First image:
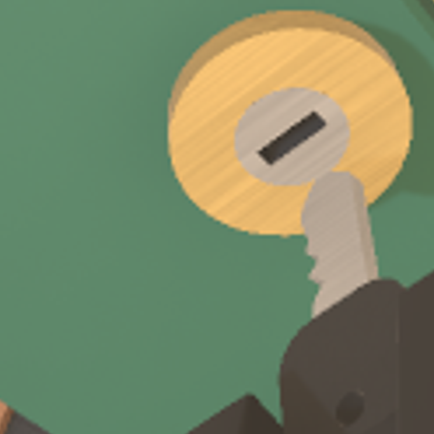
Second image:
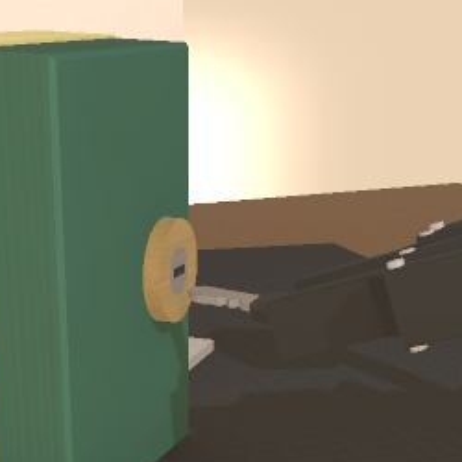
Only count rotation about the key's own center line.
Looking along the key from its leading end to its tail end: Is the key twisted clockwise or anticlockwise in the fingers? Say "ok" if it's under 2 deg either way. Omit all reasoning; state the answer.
clockwise
